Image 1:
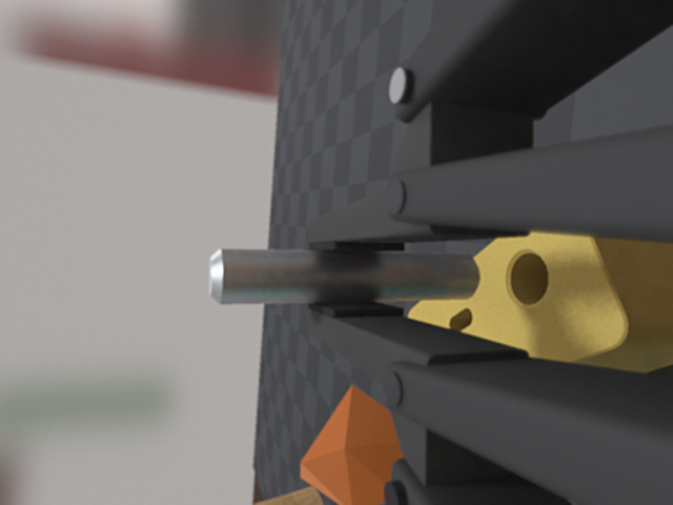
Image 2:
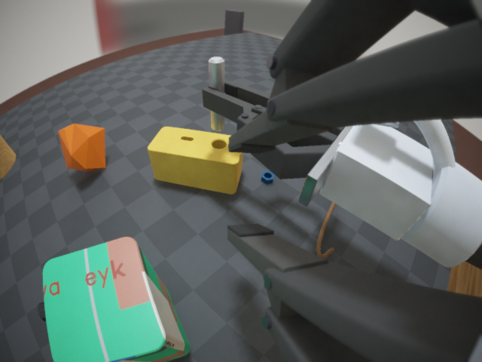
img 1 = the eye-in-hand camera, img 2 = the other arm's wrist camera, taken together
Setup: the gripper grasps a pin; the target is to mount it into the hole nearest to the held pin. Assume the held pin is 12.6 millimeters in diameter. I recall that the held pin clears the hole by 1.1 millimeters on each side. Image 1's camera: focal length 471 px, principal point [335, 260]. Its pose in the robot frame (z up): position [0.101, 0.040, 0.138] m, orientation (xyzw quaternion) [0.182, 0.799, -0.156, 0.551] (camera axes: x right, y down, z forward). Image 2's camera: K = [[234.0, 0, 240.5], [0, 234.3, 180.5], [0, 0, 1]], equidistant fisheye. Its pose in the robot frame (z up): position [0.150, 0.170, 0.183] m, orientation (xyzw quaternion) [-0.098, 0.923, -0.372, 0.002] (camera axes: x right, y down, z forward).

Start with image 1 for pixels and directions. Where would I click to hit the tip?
[470, 276]
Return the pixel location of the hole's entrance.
[525, 278]
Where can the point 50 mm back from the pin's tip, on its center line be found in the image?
[291, 276]
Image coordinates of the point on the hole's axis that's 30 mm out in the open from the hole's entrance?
[433, 274]
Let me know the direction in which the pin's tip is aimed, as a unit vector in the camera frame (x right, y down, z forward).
[0.94, 0.01, 0.33]
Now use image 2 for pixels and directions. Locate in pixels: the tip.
[218, 128]
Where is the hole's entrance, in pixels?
[219, 143]
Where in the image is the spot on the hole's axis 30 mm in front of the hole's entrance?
[219, 117]
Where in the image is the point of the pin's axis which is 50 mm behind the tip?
[216, 79]
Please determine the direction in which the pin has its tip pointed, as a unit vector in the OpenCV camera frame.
[-0.03, 0.67, 0.74]
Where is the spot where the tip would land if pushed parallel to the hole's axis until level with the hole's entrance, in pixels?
[218, 142]
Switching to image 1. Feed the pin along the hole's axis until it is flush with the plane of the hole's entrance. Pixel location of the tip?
[522, 278]
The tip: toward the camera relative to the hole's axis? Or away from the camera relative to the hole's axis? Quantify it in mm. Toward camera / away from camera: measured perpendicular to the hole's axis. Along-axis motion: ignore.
away, 1.4 mm
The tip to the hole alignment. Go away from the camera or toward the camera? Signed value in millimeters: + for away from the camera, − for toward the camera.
-1.4
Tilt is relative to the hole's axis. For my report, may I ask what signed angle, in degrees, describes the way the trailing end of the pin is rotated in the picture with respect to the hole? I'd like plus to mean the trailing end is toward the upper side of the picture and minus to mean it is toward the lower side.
-2°
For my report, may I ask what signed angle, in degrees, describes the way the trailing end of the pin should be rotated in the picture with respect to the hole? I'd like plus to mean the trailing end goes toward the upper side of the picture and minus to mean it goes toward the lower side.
+2°
